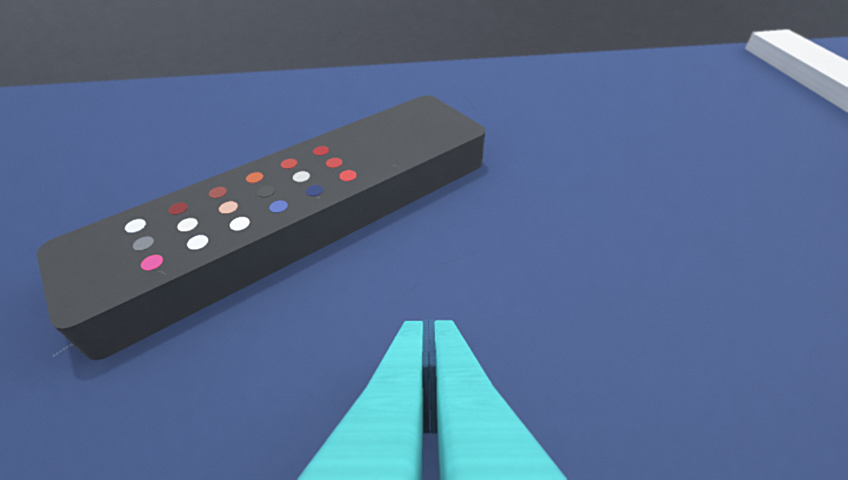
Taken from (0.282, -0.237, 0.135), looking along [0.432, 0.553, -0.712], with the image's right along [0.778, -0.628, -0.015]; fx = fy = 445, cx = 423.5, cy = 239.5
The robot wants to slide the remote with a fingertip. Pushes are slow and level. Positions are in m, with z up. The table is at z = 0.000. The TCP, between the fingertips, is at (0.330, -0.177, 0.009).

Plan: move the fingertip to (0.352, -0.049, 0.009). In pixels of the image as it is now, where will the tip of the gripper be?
(301, 148)

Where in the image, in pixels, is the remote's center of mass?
(297, 198)

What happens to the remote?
It slides, and turns counterclockwise by about 35° (seen from above).
